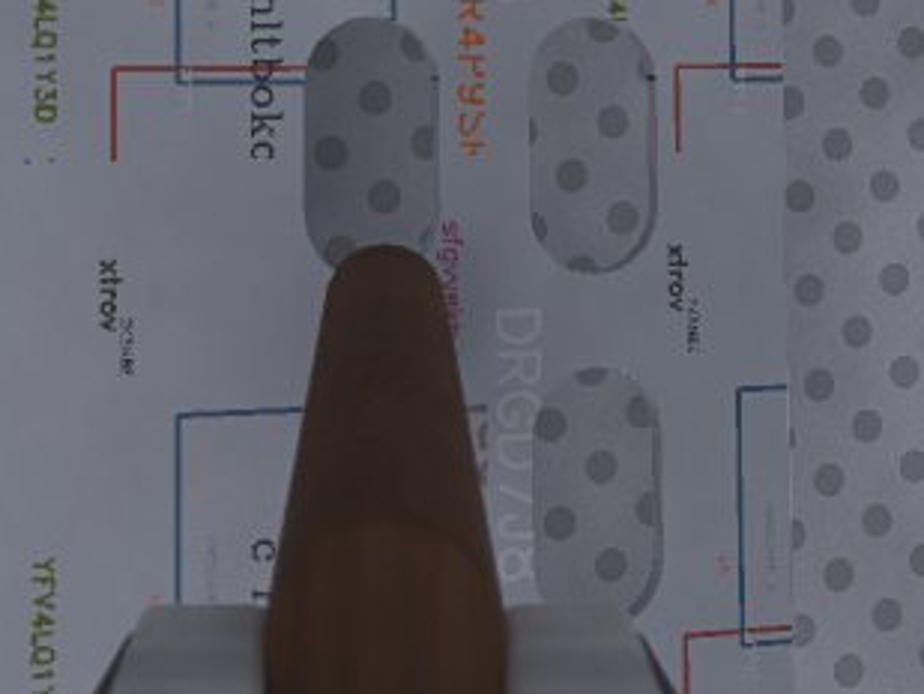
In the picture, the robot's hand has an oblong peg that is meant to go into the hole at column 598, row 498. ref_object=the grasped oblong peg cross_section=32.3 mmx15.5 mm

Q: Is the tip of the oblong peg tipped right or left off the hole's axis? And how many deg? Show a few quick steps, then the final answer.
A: Tip at [385, 369]
50 mm back along its center line: [385, 474]
If it were straight, that would be at [495, 442]
The difference has a component of 107.1 px left
At about 9.57 px/mm, that's 107.1 / 9.57 = 11.2 mm
Its rear end leans asin(11.2 / 50) = 13° that way, so its tip points right
Answer: 13° right

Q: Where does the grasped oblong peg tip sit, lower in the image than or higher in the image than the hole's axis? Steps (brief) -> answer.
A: Tip at [385, 369], hole at [598, 498]
Gap along the axis ≈ 9.8 mm
Pushed straight in, it lands at [368, 358]
Its miss has a component of 150.4 px up in the image
Scale that way ≈ 7.51 px/mm
Offset = 150.4 / 7.51 = 20.0 mm
Answer: higher

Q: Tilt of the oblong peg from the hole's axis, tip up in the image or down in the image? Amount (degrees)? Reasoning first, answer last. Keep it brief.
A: Tip at [385, 369]
50 mm back along its center line: [385, 474]
If it were straight, that would be at [495, 442]
The difference has a component of 29.1 px down in the image
At about 10.01 px/mm, that's 29.1 / 10.01 = 2.9 mm
Its rear end leans asin(2.9 / 50) = 3° that way, so its tip points up in the image
Answer: 3° up

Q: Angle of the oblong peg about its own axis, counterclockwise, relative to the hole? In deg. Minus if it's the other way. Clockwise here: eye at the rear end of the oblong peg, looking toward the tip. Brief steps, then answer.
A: Across its tip, its midline runs from [329, 369] to [441, 369]
Matched to the hole, that would run from [329, 369] to [441, 369]
So it's rolled about 0°
Answer: 0
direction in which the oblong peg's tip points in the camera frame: [0.00, 0.00, 1.00]
